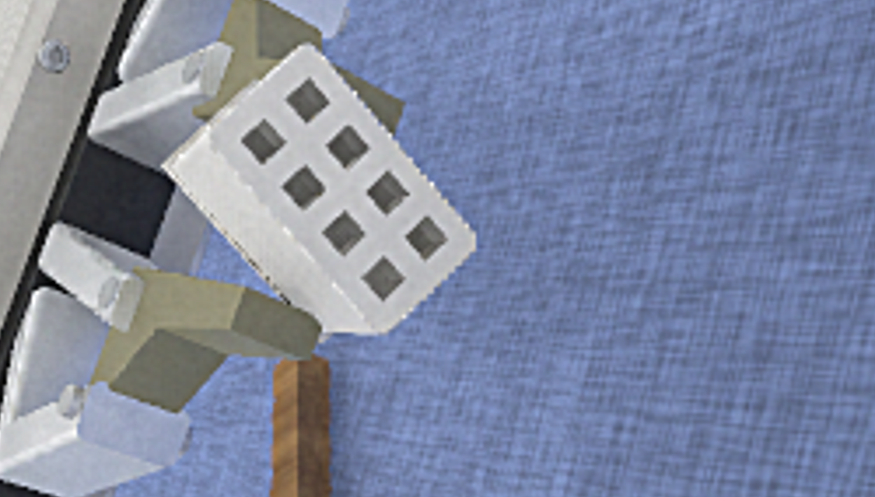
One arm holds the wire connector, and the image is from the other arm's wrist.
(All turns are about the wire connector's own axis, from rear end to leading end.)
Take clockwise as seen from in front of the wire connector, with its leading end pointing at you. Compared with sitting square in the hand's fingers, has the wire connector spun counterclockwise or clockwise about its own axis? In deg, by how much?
clockwise, 27°
